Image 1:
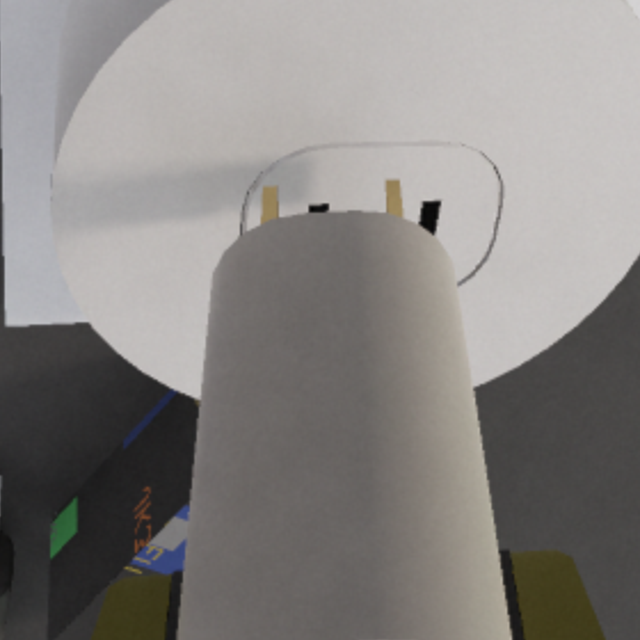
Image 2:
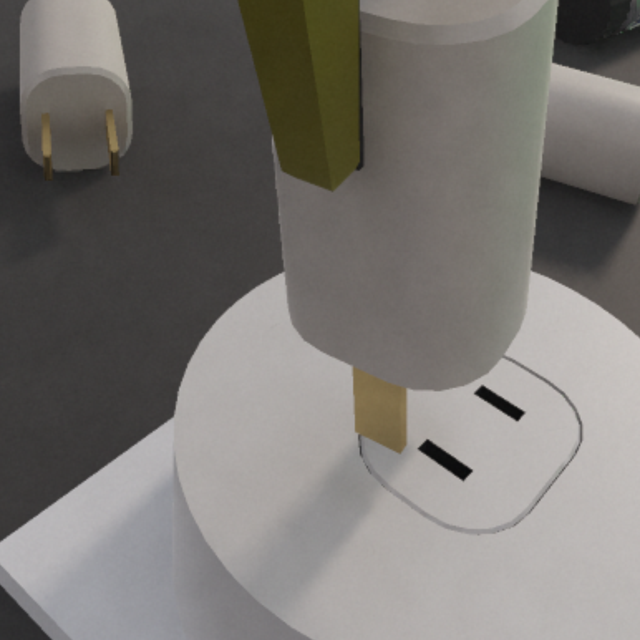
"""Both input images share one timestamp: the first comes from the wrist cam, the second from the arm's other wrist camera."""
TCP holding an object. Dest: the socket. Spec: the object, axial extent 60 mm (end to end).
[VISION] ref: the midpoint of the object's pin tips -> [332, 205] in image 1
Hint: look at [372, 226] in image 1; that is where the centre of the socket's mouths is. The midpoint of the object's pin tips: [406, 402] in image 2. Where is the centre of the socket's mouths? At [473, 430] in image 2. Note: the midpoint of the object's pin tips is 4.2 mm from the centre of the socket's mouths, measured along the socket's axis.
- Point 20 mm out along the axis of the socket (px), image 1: [408, 365]
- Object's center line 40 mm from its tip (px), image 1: [341, 527]
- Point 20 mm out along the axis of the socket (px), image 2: [500, 311]
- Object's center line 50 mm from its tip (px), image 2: [408, 58]
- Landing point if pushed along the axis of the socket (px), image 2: [402, 426]
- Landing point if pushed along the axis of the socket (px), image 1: [326, 178]
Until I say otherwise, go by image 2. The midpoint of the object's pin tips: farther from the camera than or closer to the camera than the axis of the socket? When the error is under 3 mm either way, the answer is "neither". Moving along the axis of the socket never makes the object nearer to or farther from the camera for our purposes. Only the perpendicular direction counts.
neither
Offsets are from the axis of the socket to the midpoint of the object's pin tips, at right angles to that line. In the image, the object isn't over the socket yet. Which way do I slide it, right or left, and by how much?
Right, 8.9 mm
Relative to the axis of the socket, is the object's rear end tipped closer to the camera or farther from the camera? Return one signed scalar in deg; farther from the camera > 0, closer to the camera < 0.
-5.9
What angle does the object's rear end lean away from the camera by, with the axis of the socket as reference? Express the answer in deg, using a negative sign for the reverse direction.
-5.9
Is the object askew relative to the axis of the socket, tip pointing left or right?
Right
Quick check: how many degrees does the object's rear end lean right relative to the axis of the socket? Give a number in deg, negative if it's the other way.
-6.2
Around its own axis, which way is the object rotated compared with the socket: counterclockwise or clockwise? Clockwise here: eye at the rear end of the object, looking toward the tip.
Counterclockwise
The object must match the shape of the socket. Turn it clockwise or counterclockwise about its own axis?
Clockwise
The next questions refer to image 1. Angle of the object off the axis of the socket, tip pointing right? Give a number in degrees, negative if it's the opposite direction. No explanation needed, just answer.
+6.8
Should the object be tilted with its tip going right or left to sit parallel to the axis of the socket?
Left
